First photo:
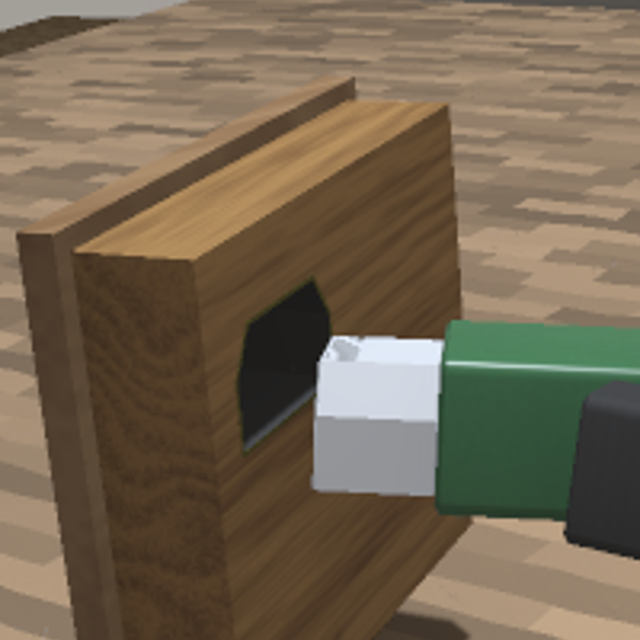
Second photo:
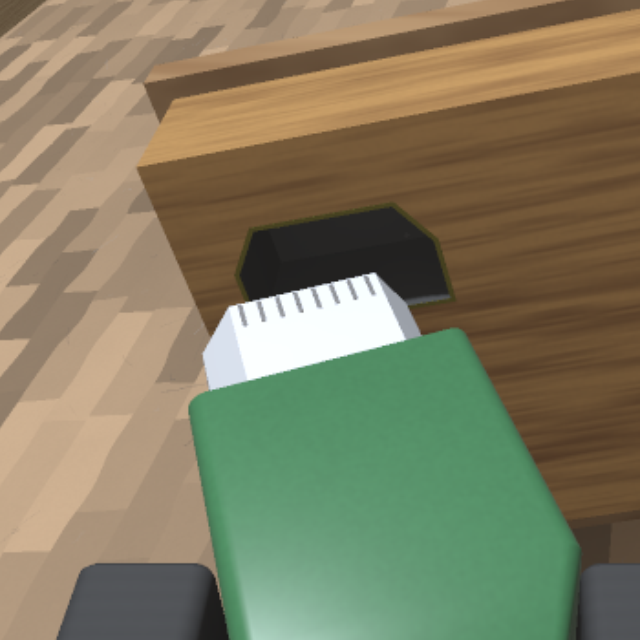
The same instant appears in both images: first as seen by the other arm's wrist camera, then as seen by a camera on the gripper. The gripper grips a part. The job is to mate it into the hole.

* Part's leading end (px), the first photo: (324, 406)
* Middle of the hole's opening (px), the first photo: (286, 358)
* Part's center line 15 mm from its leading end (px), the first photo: (453, 412)
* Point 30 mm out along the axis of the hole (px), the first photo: (525, 382)
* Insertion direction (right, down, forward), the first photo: [-0.85, -0.10, 0.51]
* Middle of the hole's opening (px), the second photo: (339, 267)
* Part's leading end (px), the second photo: (308, 336)
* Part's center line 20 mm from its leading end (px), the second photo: (352, 466)
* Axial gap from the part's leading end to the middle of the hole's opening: 6.6 mm
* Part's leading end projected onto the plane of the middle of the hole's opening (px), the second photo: (316, 299)
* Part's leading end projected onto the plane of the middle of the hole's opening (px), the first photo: (273, 400)

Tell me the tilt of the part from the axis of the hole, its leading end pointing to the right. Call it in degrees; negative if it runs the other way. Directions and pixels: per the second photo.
-21

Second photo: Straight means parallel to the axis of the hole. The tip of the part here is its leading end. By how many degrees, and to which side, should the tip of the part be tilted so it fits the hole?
21° to the right

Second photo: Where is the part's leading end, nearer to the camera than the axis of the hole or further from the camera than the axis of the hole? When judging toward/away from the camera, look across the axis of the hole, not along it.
Further

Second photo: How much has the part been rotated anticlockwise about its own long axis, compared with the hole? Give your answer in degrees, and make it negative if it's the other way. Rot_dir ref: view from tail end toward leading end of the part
-12

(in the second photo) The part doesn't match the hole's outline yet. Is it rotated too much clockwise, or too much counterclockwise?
It's rotated too much clockwise.

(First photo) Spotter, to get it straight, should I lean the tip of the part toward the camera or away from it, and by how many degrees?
Away from the camera, 21°

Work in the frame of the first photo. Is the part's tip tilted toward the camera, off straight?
Yes.
